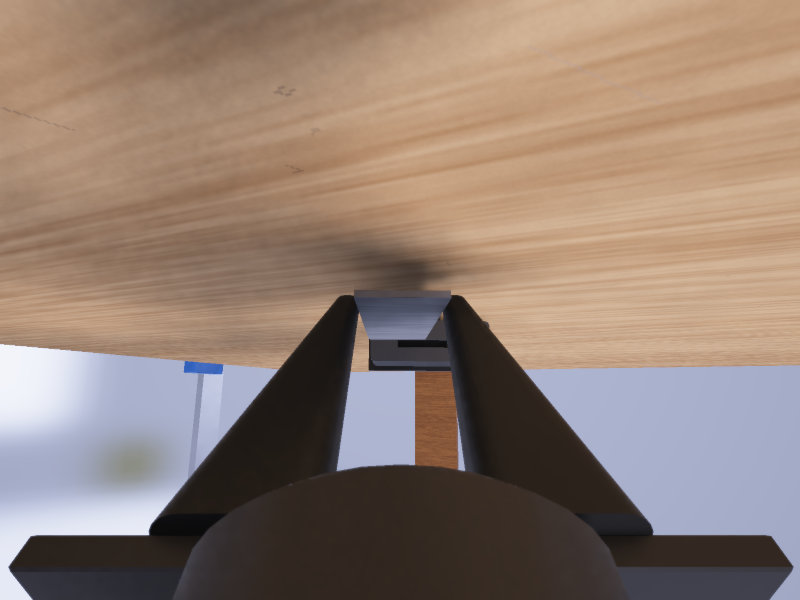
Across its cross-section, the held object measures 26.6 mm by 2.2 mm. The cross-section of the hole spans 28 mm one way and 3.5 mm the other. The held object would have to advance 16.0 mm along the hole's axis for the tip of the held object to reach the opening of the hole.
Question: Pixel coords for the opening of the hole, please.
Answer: (425, 343)
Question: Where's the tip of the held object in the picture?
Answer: (397, 337)
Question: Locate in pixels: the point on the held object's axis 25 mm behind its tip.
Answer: (398, 329)
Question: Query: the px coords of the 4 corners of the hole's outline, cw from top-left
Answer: (398, 339), (453, 340), (453, 347), (397, 346)
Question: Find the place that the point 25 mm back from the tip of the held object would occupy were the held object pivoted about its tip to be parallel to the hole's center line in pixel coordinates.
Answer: (398, 329)
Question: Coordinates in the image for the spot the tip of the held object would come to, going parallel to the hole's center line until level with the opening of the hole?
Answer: (396, 341)
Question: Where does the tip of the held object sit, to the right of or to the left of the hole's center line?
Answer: Left
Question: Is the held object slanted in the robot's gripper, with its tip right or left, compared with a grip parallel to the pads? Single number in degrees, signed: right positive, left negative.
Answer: -1
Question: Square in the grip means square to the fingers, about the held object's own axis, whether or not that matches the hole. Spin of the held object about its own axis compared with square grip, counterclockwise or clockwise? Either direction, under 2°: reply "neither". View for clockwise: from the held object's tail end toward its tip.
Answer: neither
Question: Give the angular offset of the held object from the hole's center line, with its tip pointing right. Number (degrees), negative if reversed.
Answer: 0
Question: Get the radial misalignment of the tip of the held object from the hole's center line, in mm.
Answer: 15 mm
